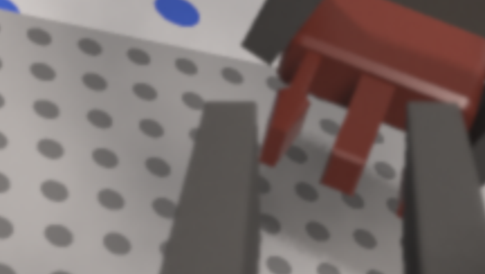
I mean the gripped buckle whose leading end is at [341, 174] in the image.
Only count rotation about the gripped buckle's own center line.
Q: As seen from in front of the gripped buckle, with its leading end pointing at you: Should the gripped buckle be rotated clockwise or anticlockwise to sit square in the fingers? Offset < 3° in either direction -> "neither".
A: Clockwise
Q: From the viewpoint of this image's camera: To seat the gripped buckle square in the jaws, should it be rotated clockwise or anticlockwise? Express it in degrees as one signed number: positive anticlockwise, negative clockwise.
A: -16
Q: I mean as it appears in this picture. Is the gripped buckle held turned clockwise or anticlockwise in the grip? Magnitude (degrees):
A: 16° anticlockwise
